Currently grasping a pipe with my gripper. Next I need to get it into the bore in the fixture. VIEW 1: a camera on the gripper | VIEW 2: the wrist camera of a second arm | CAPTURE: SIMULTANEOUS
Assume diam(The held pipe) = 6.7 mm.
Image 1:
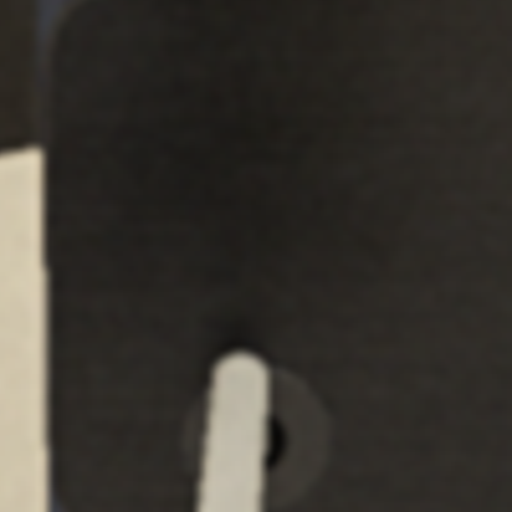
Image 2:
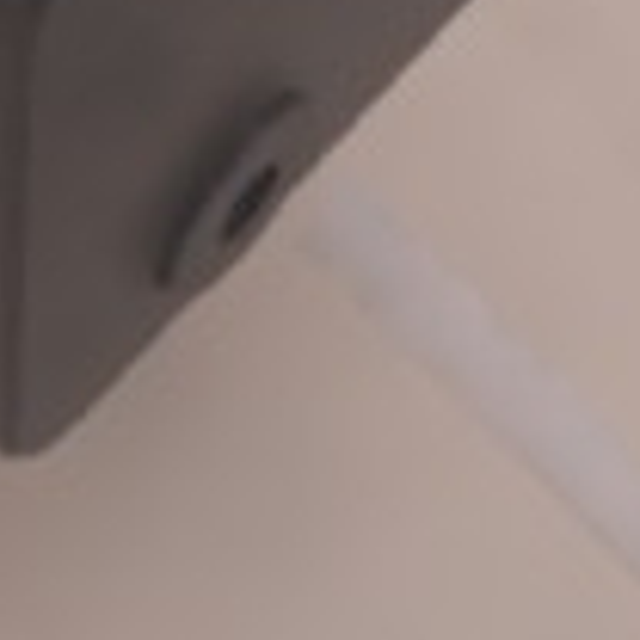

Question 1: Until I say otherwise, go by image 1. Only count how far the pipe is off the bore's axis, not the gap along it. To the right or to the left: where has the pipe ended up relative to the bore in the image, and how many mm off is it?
To the left, 1.1 mm
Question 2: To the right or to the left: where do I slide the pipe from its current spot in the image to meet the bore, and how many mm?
To the right, 1.1 mm
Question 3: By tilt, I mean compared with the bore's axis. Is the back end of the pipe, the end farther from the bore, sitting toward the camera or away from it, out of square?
Away from it
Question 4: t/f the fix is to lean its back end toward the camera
true
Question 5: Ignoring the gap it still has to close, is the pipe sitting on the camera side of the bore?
Yes
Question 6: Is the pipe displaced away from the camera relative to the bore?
No
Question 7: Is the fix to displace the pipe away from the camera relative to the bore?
Yes
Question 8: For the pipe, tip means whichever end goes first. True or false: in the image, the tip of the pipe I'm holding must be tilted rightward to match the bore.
False
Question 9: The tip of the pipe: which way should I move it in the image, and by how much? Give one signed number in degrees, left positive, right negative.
5.6°
